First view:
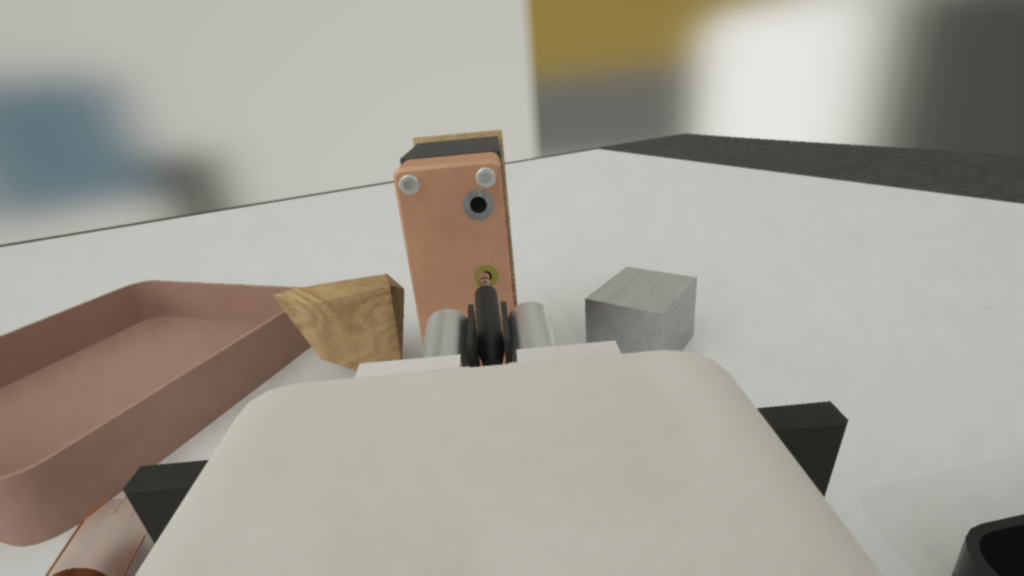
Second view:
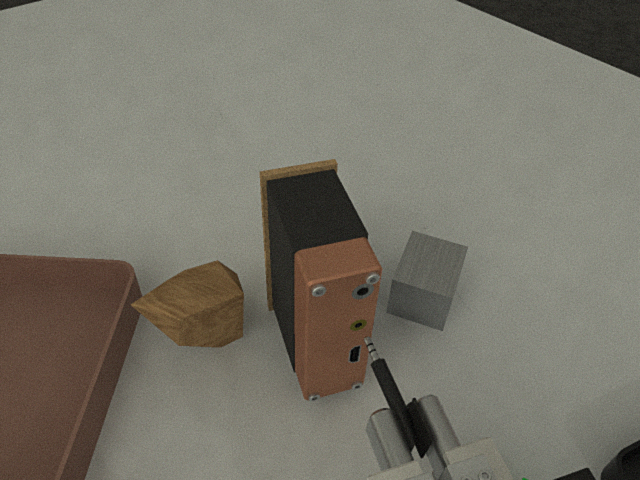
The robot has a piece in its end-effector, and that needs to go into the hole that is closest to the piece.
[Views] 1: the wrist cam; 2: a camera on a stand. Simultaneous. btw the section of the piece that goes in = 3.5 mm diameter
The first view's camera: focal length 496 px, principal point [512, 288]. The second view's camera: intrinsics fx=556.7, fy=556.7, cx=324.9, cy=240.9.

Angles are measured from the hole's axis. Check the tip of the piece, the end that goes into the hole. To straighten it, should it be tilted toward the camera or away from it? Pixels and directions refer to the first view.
Away from it

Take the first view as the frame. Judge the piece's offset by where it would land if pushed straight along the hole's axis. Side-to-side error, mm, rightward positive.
-1 mm

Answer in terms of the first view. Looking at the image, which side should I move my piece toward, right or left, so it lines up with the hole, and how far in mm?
Right, 1 mm

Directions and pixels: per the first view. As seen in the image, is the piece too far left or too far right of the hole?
Too far left

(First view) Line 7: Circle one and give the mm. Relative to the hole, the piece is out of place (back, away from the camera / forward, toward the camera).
Forward, toward the camera, 4 mm

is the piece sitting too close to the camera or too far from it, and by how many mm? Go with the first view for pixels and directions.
too close to the camera, 4 mm

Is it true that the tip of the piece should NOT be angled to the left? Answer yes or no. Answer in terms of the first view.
yes
